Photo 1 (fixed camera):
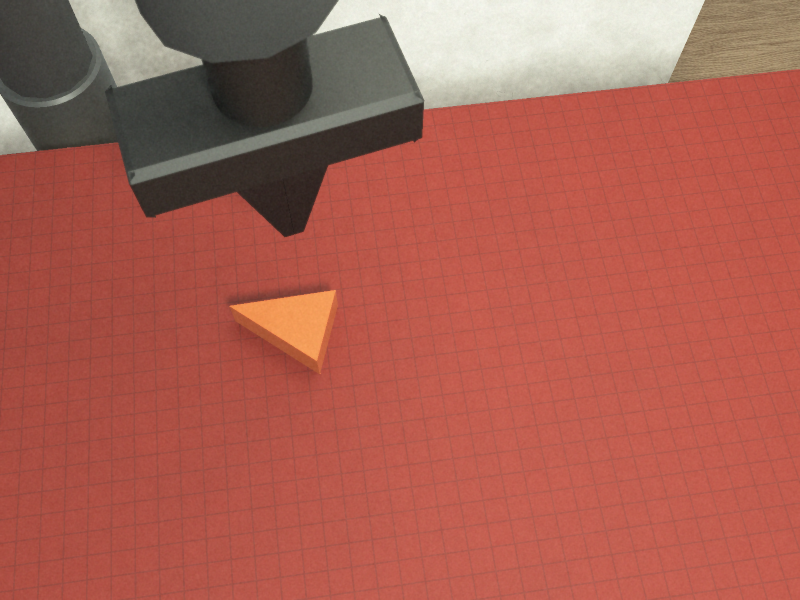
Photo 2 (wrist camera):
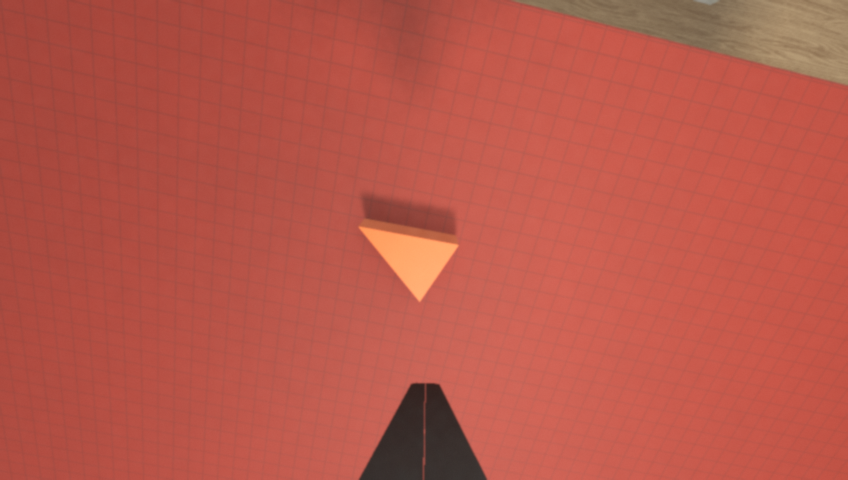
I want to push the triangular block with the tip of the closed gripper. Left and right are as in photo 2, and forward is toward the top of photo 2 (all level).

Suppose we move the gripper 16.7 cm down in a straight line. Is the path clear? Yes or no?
No
